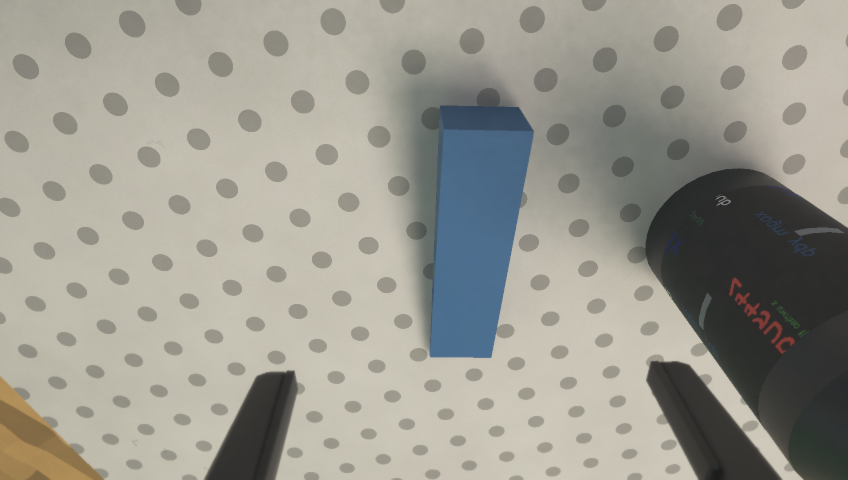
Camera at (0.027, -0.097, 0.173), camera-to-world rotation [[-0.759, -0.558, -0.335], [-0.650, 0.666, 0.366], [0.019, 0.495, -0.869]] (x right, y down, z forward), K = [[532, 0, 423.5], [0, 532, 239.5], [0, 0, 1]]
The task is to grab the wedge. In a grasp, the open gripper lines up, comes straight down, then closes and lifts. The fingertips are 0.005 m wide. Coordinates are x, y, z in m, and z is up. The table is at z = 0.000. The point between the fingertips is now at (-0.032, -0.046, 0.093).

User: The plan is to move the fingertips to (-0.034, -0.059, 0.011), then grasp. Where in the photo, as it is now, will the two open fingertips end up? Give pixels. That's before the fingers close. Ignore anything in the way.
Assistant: (371, 178) and (587, 172)

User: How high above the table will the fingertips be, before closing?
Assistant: 0.011 m

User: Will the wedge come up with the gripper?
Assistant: Yes

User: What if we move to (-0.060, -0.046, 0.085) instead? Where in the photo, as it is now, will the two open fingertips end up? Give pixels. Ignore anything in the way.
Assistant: (403, 411) and (708, 402)

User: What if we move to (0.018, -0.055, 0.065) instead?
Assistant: (146, 145) and (484, 137)

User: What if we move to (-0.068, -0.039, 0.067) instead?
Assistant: (412, 387) and (671, 380)

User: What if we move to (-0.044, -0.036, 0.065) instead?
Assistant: (334, 345) and (604, 338)

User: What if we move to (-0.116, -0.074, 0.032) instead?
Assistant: (589, 316) and (800, 311)

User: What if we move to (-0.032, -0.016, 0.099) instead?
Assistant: (212, 479) and (544, 470)
